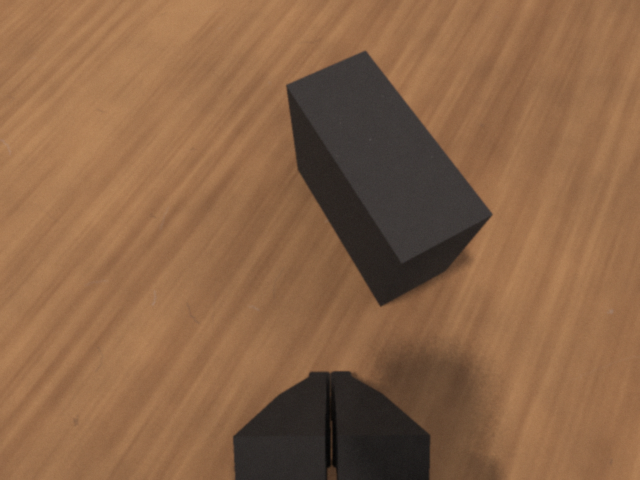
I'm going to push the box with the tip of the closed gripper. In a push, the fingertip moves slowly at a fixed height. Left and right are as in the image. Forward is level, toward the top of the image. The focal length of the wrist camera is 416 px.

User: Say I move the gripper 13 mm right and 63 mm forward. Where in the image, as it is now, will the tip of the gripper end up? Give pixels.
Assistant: [362, 225]

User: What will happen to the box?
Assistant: It slides, and turns counterclockwise by about 20° (seen from above).
